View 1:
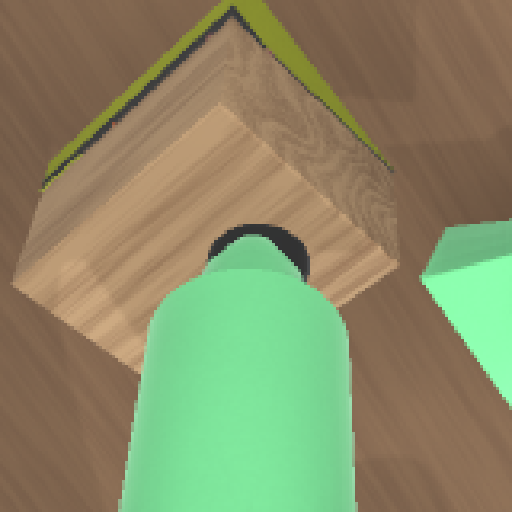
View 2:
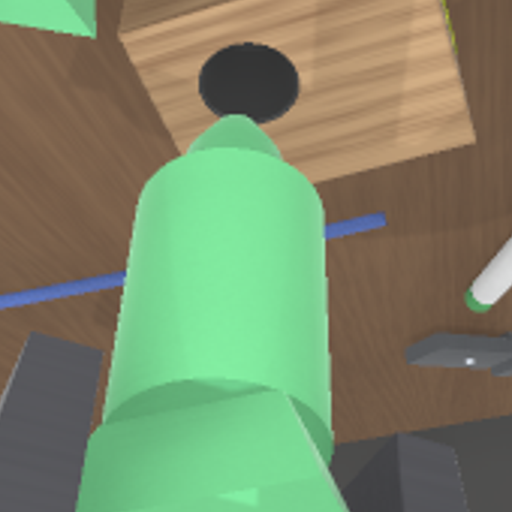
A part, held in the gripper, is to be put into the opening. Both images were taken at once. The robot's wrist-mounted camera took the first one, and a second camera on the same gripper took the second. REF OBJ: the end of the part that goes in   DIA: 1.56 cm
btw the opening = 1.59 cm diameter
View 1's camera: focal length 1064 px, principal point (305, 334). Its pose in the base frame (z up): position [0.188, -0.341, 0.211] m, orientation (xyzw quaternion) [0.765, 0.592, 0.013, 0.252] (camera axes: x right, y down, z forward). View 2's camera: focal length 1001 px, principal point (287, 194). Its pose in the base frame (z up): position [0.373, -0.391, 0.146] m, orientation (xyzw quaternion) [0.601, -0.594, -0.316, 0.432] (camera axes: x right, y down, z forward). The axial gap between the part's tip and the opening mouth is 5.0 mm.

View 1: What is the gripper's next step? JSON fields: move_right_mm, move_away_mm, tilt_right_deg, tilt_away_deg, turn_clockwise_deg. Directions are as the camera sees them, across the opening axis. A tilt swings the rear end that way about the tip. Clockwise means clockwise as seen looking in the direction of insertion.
{"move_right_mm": 1.0, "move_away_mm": 6.2, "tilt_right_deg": -1, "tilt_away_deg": 0, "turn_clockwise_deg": 0}
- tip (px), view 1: (253, 253)
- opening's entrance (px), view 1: (259, 265)
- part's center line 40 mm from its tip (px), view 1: (242, 446)
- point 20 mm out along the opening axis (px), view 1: (253, 348)
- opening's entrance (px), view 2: (249, 85)
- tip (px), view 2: (235, 131)
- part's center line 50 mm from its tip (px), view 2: (221, 371)
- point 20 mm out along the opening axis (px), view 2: (246, 163)
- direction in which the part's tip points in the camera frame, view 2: [0.00, -0.67, 0.74]
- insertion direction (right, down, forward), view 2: [-0.01, -0.68, 0.74]
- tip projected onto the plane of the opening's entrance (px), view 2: (236, 113)
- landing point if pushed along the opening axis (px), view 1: (255, 234)
